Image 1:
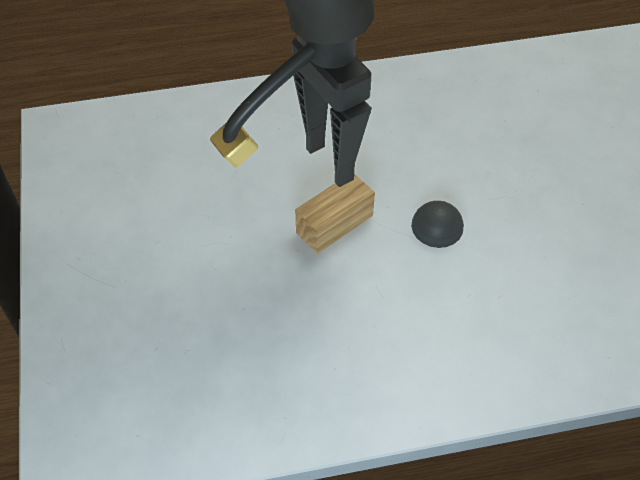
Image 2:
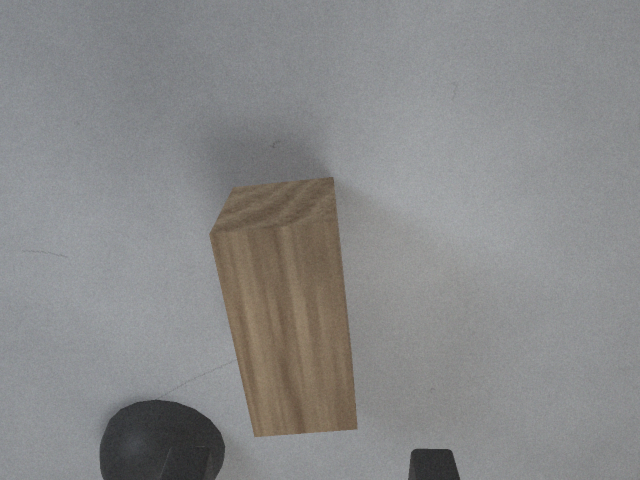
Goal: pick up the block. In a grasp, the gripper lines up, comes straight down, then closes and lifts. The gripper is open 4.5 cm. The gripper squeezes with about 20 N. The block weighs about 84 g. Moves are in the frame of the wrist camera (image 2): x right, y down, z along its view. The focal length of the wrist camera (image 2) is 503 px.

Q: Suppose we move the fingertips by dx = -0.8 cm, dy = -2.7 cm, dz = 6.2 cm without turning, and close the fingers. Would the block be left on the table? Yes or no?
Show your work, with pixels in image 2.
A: Open fingertips: (228, 319) and (354, 320)
Their height above the table: 3.2 cm
Way in: clear.
The fingers overlap it by 1.2 cm from their tips.
Width at the pads: 3.9 cm
Once gripped, the pads press on it about 5° from head-on.
Weight: about 84 g
Center of mass: (294, 305), 0.1 cm horizontally from the middle of where it's gripped
The pads can hold that.
Answer: No

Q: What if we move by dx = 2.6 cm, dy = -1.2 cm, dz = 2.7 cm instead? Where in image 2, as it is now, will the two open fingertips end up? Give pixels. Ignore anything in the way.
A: (323, 388) and (481, 390)

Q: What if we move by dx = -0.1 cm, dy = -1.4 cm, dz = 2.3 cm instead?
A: (226, 385) and (388, 386)

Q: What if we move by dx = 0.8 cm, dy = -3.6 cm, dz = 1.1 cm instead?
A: (254, 316) and (430, 317)
